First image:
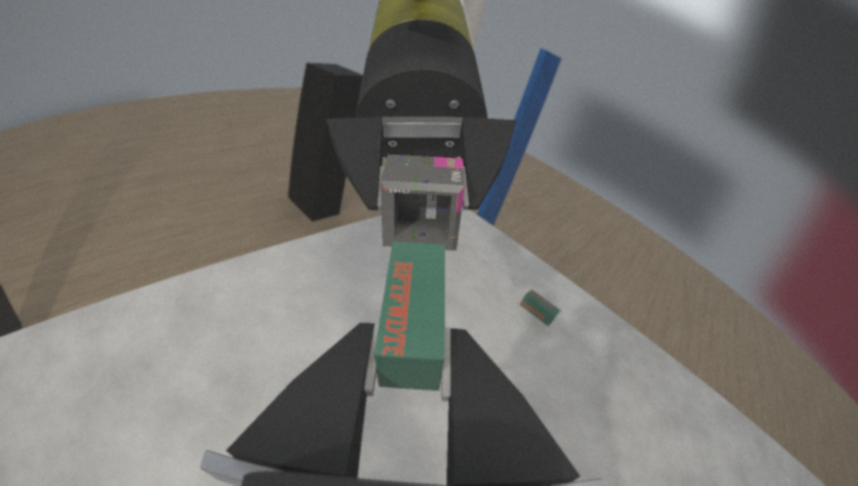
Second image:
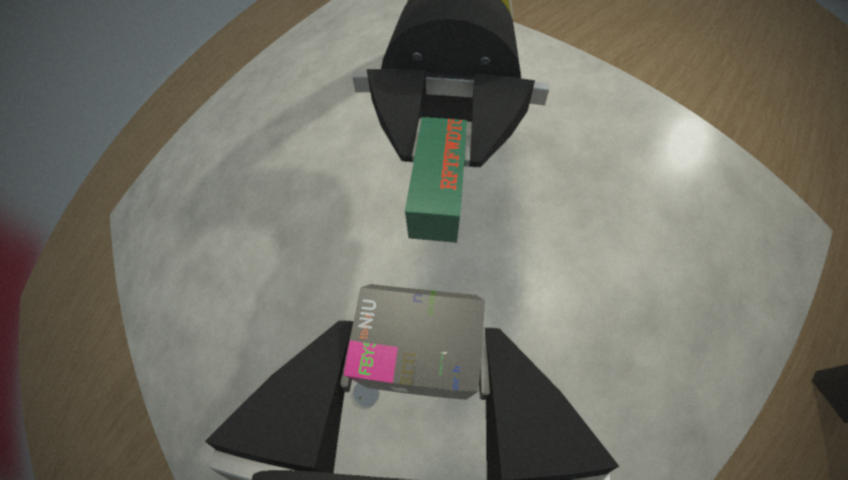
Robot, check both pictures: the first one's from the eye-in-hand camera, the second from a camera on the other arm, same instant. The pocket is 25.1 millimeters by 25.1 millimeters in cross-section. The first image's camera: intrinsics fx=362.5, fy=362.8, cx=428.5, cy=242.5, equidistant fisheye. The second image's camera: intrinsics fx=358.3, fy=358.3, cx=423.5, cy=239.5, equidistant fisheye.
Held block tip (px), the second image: [432, 228]
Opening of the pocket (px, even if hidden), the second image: [422, 304]
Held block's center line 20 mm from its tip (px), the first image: [414, 300]
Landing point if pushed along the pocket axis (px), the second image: [422, 304]
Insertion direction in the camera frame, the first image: [0.03, -0.63, 0.77]
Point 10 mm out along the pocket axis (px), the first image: [420, 231]
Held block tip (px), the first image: [418, 261]
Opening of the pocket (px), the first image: [421, 217]
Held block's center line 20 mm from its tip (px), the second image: [437, 185]
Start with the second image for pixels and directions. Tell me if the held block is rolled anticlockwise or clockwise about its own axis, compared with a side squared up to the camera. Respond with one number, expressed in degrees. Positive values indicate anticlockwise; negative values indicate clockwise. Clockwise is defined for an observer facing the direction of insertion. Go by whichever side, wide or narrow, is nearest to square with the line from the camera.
-4
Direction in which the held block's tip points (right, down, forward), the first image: [0.03, -0.63, 0.77]
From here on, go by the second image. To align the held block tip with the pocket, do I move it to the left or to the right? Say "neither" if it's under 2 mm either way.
neither
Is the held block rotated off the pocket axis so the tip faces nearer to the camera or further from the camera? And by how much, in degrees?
0°
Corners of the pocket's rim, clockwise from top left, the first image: [394, 192], [452, 195], [447, 240], [394, 237]
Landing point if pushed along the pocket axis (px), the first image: [421, 217]
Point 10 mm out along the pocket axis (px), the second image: [426, 277]
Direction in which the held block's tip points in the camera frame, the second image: [-0.12, 0.87, -0.48]
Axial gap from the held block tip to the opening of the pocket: 29.6 mm
